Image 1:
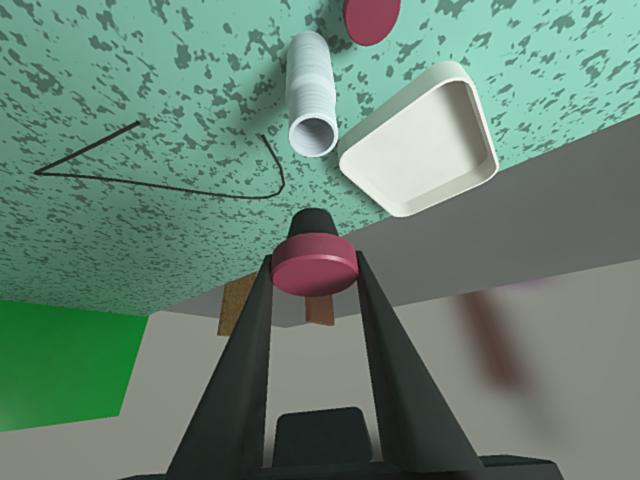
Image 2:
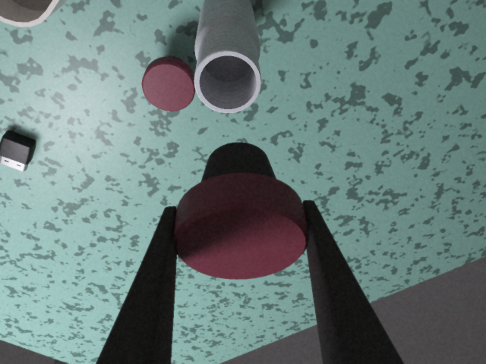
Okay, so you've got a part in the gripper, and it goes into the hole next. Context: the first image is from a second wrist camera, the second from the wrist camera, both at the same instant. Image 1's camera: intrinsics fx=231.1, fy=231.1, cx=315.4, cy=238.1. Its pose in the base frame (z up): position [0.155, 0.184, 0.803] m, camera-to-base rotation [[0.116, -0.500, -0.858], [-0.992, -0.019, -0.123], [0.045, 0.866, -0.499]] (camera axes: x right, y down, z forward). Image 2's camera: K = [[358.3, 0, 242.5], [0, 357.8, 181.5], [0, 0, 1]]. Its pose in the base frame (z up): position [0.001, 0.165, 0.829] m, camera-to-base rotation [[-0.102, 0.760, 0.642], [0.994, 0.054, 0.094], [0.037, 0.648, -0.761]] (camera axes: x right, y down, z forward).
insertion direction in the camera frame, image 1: [-0.04, -0.87, 0.50]
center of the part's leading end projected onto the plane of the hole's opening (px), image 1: (308, 138)
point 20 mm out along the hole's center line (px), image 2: (228, 106)
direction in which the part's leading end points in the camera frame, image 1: [-0.04, -0.80, 0.60]
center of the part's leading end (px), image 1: (312, 221)

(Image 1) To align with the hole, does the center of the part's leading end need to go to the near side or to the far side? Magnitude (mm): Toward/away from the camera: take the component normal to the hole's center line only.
near side, 0.6 mm
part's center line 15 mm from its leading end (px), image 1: (313, 249)

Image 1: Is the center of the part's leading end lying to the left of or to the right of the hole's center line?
left

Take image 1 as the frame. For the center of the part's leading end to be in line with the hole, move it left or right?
right
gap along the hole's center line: 58.6 mm
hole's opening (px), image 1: (313, 137)
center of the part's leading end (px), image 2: (238, 165)
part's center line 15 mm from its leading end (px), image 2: (239, 203)
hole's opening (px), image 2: (228, 83)

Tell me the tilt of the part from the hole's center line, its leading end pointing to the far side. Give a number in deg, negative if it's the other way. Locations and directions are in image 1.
7

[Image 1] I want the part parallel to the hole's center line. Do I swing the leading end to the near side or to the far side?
near side
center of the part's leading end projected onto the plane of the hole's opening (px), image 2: (234, 82)
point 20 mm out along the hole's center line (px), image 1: (314, 161)
